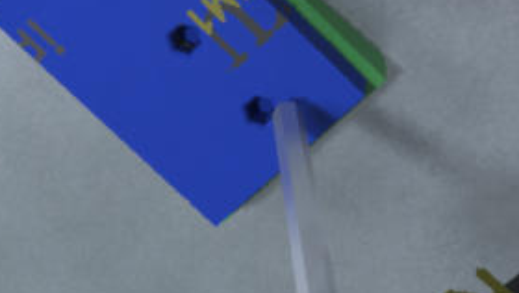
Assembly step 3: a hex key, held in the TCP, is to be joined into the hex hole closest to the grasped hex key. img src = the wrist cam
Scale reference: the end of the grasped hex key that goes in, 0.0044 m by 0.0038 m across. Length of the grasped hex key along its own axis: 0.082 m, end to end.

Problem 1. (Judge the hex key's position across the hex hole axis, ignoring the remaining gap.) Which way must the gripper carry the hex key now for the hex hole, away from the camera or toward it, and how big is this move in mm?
Away from the camera, 3 mm.
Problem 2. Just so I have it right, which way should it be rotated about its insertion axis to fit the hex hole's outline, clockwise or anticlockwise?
Clockwise
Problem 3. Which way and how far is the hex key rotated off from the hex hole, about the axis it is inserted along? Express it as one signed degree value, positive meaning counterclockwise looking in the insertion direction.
+17°
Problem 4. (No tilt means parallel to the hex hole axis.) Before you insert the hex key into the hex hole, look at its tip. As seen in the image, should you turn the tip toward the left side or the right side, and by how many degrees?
The right side, 10 degrees
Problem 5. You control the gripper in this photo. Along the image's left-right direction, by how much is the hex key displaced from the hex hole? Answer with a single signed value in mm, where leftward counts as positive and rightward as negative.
-4 mm
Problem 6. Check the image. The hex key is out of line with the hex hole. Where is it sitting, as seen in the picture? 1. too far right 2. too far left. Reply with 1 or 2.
1
